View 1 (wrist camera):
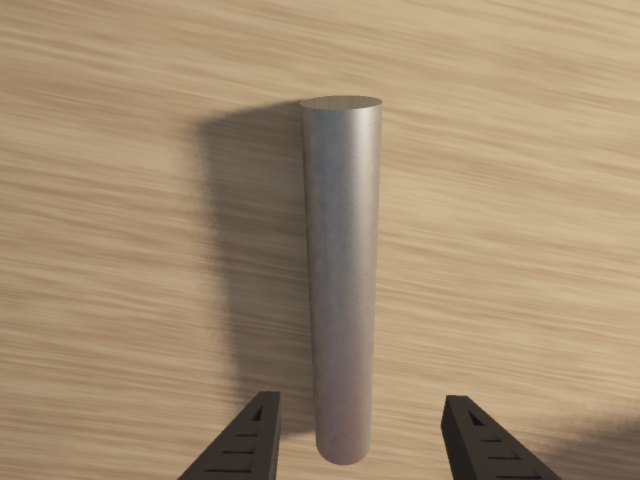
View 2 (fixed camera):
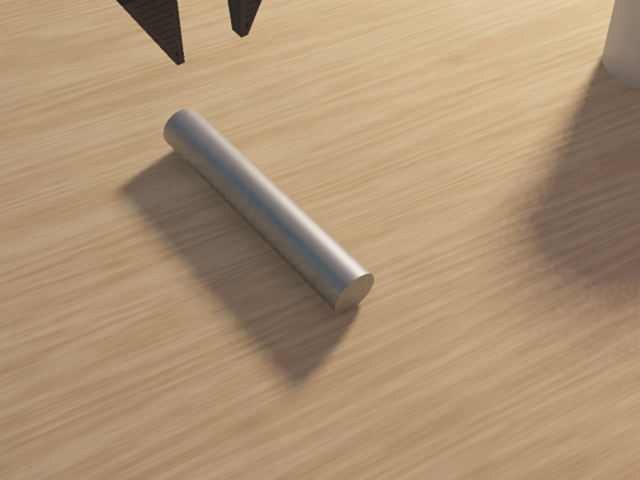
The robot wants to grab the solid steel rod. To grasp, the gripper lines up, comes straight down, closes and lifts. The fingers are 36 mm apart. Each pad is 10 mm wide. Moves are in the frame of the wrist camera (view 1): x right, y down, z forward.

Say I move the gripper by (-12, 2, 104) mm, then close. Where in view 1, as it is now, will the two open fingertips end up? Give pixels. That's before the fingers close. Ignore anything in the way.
(273, 326) and (352, 327)

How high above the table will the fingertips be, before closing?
18 mm

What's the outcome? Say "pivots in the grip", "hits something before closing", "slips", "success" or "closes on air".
hits something before closing
